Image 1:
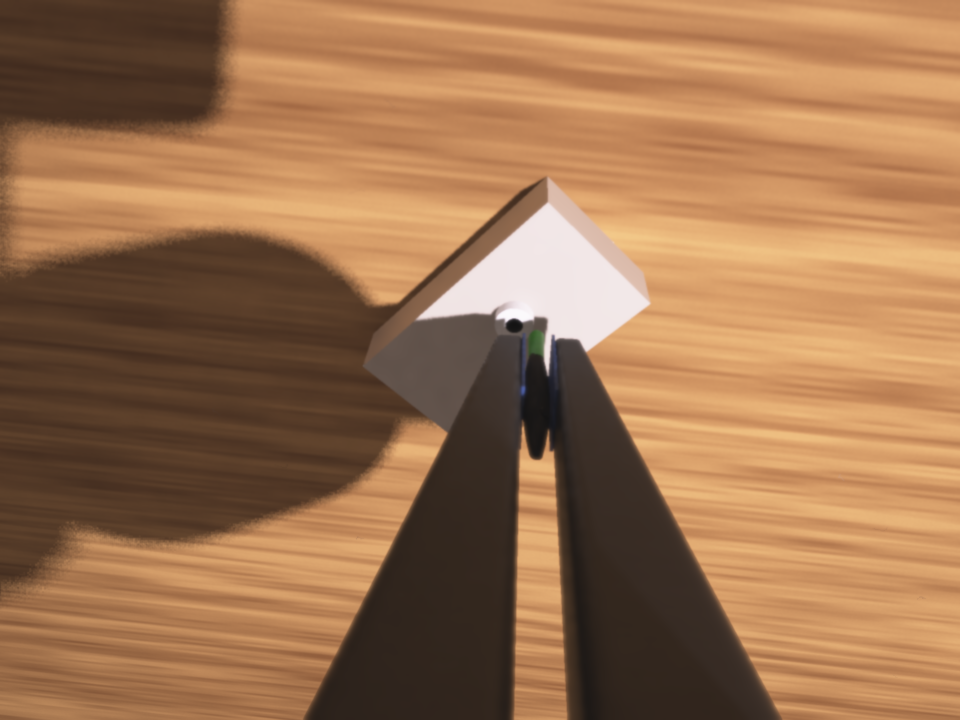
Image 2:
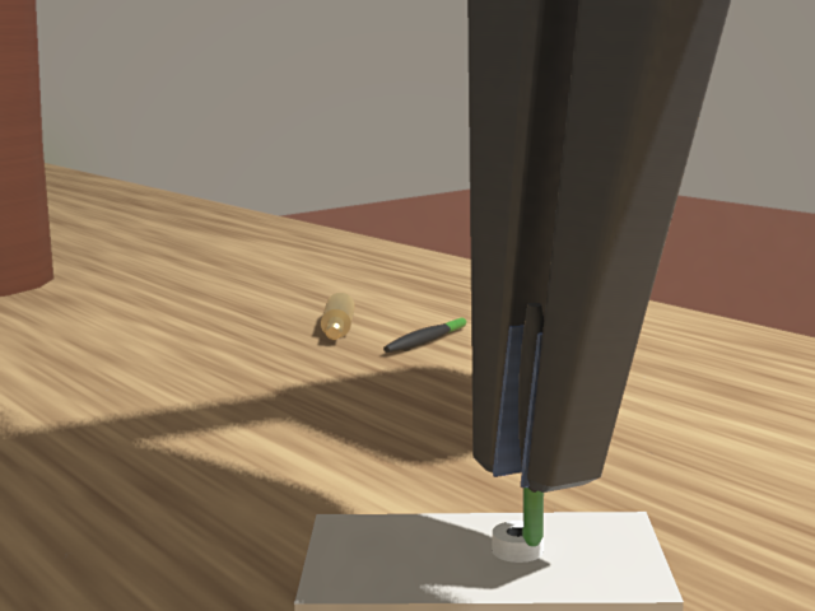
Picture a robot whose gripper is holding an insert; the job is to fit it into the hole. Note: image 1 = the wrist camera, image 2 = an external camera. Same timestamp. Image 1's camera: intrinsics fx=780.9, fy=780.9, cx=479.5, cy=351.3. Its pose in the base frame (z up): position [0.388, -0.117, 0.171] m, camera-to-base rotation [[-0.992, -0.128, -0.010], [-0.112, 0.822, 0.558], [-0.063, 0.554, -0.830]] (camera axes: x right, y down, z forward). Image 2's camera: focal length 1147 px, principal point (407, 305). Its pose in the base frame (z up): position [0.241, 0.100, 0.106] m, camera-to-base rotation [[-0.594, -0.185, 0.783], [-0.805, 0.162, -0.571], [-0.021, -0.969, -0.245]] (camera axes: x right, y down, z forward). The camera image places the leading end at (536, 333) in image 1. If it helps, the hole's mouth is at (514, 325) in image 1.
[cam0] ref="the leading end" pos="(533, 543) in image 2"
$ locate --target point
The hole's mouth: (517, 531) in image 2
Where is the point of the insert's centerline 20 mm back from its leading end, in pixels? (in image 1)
(536, 385)
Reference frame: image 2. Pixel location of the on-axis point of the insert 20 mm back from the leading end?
(533, 432)
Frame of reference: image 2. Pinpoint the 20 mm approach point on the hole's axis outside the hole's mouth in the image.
(518, 423)
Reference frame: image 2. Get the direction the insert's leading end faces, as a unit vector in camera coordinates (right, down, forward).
[0.02, 0.97, 0.25]
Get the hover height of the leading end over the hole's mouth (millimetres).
0.2
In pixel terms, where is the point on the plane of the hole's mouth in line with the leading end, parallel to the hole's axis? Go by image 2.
(533, 544)
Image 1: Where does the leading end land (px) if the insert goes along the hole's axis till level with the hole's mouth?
(536, 333)
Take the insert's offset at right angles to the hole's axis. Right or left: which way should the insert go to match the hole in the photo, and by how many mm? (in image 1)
Left, 5.2 mm
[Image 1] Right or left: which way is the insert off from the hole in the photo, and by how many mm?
Right, 5.2 mm
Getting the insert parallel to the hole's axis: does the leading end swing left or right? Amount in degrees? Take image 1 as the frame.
0°
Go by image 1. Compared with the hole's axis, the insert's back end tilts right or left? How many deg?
0°
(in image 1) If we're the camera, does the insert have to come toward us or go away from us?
toward us
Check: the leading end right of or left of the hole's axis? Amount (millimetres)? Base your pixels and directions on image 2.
2.6 mm right
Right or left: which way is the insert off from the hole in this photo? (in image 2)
It's off to the right.
